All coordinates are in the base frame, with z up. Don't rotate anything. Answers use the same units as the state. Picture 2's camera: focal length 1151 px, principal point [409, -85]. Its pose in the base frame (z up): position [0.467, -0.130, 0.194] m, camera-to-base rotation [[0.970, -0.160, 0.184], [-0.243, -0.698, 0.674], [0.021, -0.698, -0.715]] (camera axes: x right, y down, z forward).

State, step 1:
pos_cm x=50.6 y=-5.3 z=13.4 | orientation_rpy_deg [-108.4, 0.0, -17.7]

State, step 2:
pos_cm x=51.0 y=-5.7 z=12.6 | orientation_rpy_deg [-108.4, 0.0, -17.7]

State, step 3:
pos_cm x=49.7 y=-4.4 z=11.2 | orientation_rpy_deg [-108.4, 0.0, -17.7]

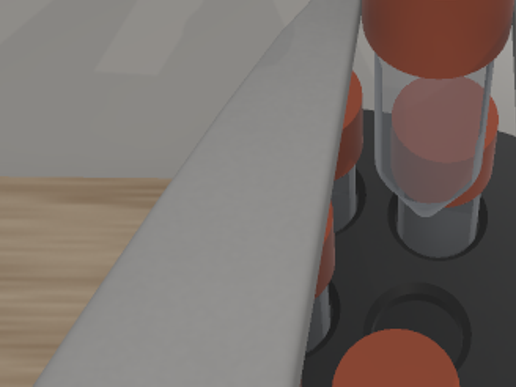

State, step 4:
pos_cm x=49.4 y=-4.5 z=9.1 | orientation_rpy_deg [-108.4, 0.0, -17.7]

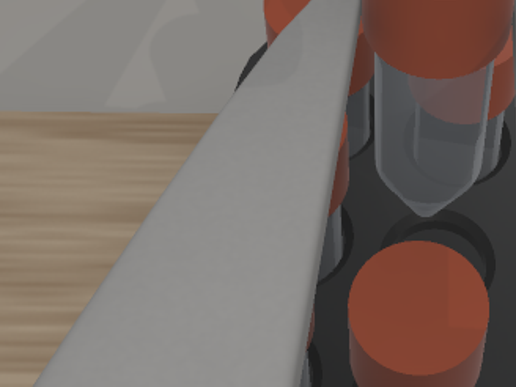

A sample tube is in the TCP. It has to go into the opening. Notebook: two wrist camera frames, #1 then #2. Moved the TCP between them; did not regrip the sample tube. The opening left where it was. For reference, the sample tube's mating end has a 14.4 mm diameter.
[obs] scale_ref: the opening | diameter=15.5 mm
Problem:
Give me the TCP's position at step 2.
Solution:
x=51.0 y=-5.7 z=12.6
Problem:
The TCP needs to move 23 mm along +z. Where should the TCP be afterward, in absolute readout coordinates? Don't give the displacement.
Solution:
x=49.4 y=-4.5 z=11.4
